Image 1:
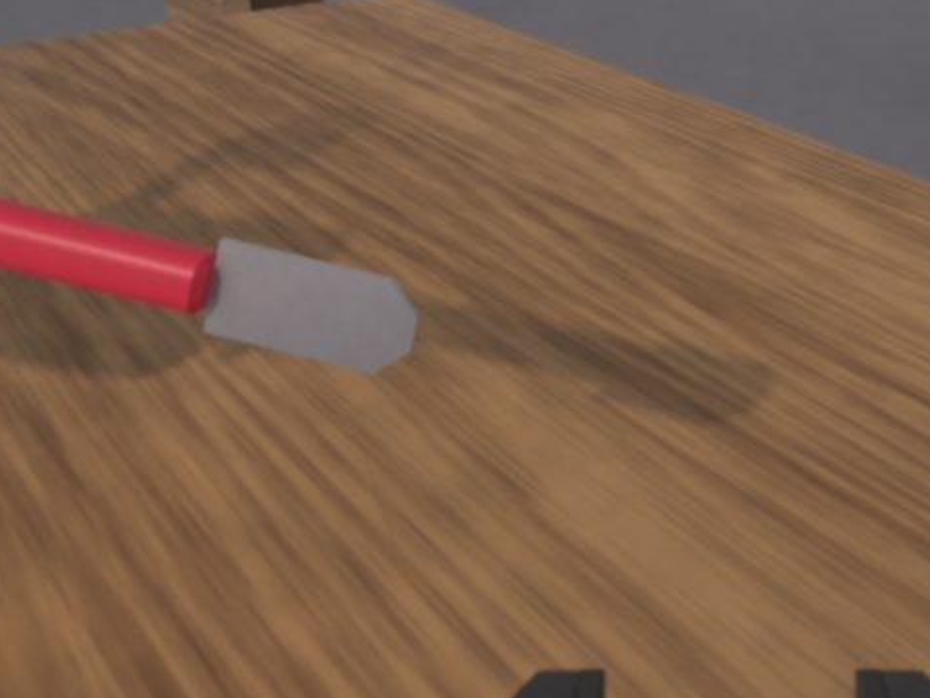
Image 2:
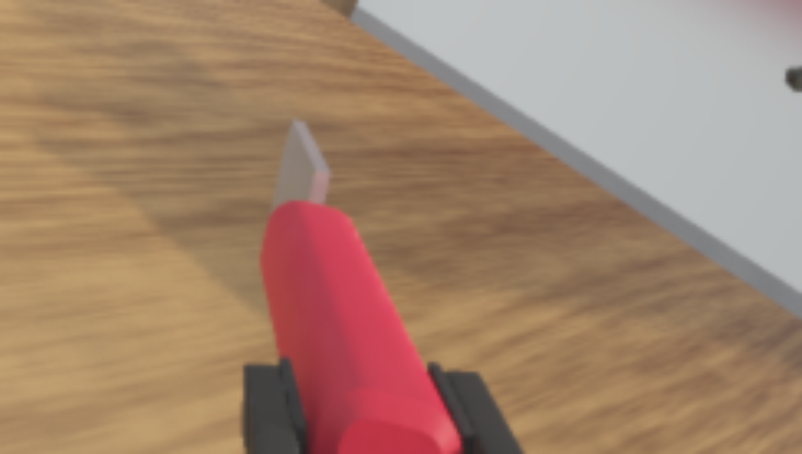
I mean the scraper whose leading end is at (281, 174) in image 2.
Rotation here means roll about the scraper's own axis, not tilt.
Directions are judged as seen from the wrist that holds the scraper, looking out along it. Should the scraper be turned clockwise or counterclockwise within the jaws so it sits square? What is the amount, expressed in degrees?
Counterclockwise, 12 deg
